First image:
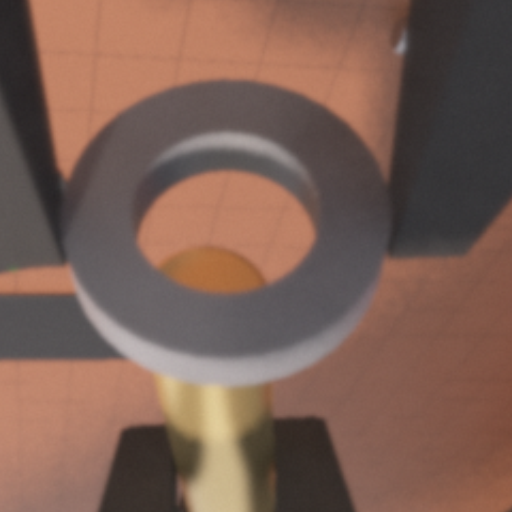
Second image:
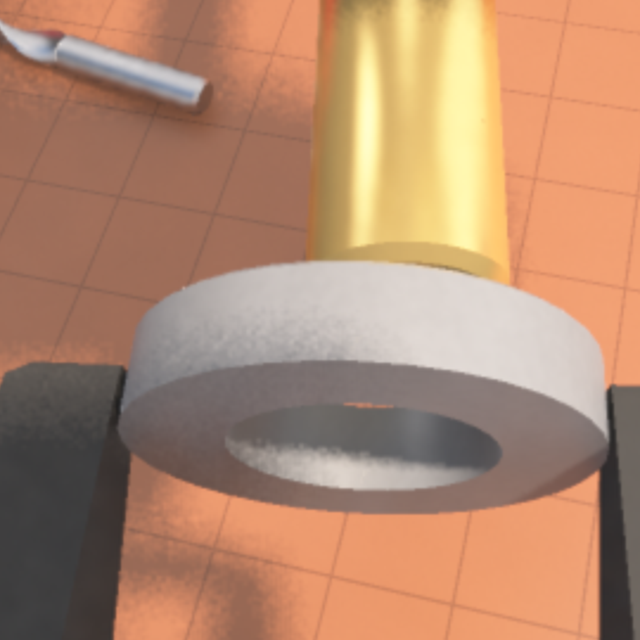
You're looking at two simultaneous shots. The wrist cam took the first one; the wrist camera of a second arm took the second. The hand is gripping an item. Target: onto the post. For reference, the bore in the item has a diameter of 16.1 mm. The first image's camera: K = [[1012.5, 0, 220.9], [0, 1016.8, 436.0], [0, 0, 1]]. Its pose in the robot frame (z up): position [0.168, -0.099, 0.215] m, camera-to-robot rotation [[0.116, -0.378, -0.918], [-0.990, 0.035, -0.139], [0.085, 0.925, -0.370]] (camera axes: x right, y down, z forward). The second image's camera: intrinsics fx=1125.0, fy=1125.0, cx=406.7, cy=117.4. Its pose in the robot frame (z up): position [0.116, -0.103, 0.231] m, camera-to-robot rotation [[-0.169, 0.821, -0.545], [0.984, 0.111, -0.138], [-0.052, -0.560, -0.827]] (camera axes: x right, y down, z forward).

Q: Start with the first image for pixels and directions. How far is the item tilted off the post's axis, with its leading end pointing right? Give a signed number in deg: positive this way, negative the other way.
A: -2
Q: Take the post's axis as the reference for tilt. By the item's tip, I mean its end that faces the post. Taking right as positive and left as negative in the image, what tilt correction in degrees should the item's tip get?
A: 2°
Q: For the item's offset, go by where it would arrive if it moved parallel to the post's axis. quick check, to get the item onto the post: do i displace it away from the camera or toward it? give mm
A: toward the camera, 3.7 mm
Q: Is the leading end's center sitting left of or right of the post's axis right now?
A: Right
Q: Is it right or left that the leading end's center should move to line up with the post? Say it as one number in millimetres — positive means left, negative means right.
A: 2.6
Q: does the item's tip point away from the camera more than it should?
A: yes
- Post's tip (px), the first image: (203, 297)
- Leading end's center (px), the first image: (226, 245)
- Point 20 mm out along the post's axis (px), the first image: (184, 153)
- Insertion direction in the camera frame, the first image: [0.05, 0.40, 0.91]
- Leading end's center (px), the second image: (368, 362)
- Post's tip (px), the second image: (407, 299)
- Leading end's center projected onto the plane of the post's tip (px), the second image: (369, 323)
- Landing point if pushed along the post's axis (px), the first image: (227, 260)
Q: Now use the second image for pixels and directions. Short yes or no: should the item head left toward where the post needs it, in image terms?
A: No
